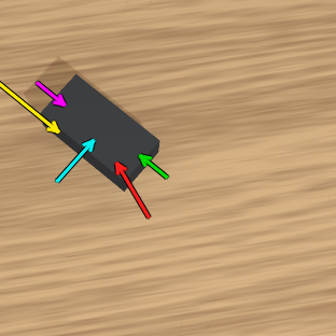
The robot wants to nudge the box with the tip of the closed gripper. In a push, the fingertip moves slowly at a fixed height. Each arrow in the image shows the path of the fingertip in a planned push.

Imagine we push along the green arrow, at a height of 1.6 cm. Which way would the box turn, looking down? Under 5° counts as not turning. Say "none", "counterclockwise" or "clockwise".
none
